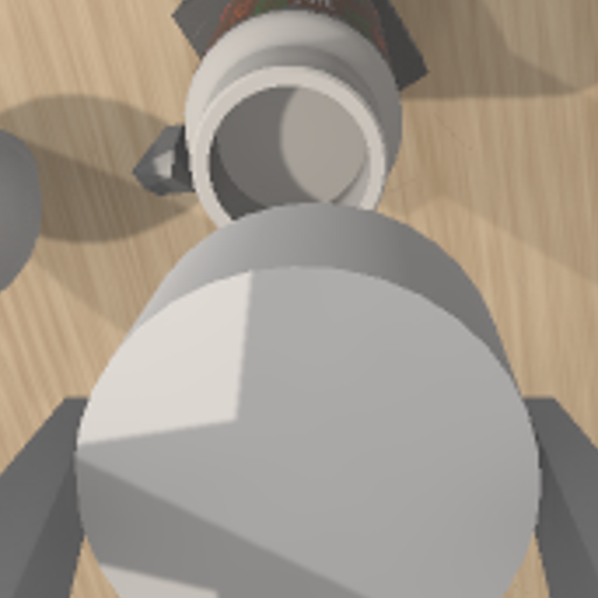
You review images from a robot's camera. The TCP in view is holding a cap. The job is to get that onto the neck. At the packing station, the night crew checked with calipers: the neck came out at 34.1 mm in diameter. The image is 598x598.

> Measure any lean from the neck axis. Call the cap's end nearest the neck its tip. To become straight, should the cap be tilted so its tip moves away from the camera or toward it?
It should be tilted so its tip moves toward the camera.
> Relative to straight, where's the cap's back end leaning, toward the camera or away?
It's leaning toward the camera.
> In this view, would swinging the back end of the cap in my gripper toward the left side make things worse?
Yes
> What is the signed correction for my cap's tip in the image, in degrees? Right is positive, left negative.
-3°
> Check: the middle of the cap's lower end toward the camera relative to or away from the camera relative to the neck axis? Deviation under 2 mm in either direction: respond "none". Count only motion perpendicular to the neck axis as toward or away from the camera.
none
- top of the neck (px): x=289, y=167
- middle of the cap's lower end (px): x=317, y=384
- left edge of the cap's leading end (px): x=135, y=371
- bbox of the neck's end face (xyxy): [194, 71, 383, 255]
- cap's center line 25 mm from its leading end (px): x=305, y=492
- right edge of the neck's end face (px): x=384, y=172
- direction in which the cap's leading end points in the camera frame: [0.05, -0.35, 0.94]
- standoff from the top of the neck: 79.7 mm
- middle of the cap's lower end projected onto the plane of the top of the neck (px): x=320, y=164
